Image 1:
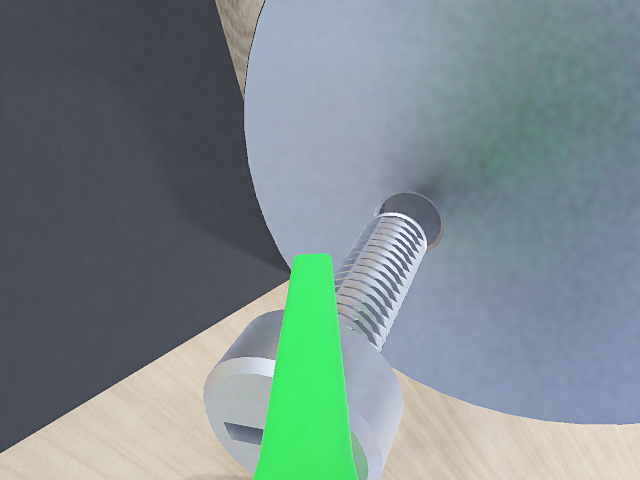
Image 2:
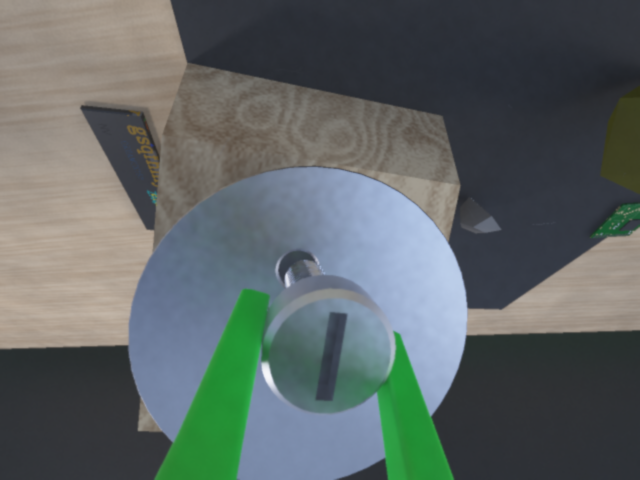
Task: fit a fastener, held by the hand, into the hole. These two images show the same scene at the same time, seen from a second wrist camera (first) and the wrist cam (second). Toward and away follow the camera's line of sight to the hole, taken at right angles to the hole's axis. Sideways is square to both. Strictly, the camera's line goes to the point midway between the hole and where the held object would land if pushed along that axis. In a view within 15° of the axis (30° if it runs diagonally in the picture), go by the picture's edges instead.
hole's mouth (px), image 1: (408, 223)
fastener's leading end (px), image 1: (395, 239)
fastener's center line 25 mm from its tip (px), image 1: (347, 326)
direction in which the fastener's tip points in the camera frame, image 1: [0.39, -0.50, 0.77]
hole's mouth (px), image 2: (298, 270)
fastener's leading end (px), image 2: (304, 279)
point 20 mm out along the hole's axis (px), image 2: (305, 290)
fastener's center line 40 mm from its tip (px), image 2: (325, 341)
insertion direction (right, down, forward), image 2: [-0.17, -0.18, 0.97]
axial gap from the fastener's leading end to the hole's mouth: 9 mm
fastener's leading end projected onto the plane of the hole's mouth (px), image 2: (301, 271)
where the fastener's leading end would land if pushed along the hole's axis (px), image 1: (408, 218)

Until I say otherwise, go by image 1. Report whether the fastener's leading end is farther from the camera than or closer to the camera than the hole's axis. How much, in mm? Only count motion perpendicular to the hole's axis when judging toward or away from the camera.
closer, 1 mm

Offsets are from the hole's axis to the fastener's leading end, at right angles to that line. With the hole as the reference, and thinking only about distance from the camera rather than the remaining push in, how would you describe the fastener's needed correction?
Further from the camera

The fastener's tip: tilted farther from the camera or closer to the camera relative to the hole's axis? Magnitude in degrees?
closer, 1°

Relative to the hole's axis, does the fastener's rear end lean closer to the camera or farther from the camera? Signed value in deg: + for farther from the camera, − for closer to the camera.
1

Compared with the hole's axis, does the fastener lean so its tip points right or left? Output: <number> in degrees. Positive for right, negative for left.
-1

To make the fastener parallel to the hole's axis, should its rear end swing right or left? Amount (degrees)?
left, 1°

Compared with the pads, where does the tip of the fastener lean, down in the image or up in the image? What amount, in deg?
0°

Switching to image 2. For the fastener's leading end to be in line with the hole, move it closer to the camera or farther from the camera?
closer

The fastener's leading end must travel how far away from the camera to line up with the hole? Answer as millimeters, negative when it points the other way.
-1

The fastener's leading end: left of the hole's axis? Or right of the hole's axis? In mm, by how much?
right, 1 mm

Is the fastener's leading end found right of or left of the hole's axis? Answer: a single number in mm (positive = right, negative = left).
1

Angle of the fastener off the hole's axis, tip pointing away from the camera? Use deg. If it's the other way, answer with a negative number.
1
